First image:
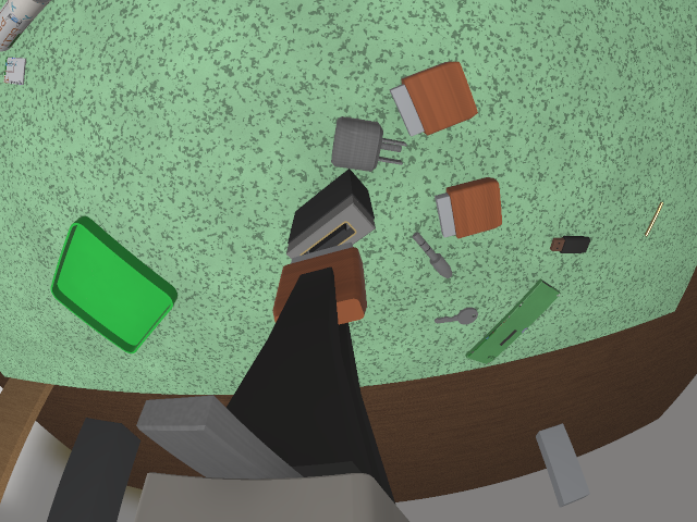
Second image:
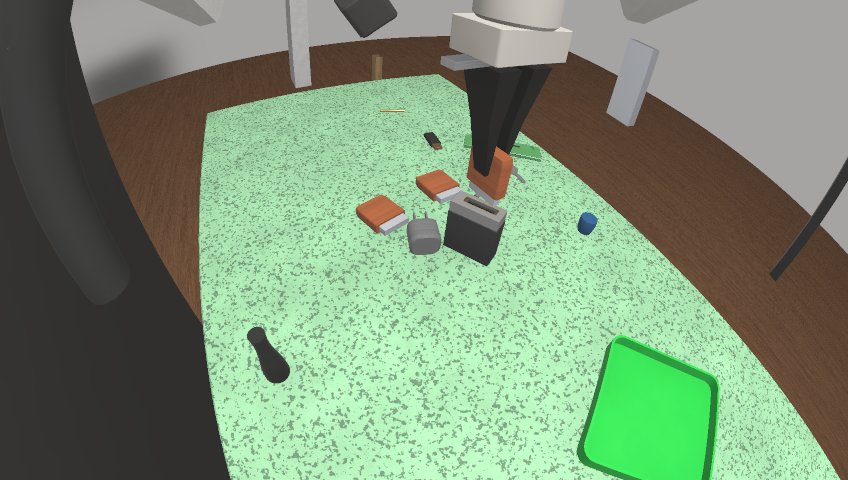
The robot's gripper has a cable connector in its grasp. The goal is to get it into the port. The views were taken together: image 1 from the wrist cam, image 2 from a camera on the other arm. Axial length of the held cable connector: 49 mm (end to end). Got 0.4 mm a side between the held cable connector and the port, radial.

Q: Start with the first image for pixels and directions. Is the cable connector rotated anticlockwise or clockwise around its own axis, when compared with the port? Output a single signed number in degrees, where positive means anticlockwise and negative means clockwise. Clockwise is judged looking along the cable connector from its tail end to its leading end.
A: -22

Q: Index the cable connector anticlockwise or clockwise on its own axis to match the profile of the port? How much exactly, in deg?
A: anticlockwise, 22°

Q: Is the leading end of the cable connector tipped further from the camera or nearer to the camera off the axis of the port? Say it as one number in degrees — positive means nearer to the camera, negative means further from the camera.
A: -1
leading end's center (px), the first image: (323, 255)
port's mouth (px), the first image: (327, 244)
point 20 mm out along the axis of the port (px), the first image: (326, 264)
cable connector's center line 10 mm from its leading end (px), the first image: (322, 266)
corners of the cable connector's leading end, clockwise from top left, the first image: (291, 257), (351, 241), (355, 253), (296, 269)
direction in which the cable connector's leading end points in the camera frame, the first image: [-0.01, -0.56, 0.83]
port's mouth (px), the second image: (481, 205)
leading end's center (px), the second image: (483, 195)
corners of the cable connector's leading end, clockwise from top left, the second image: (468, 186), (474, 184), (499, 204), (492, 207)
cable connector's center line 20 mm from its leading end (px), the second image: (487, 177)
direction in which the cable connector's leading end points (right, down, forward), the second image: [-0.07, 0.71, 0.70]
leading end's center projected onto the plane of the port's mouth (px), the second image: (480, 207)
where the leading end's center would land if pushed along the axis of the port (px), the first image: (323, 242)

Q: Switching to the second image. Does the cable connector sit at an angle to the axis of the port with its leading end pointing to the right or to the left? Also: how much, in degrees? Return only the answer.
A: 0°

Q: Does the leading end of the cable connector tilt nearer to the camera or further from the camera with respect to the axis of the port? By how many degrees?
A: further, 1°
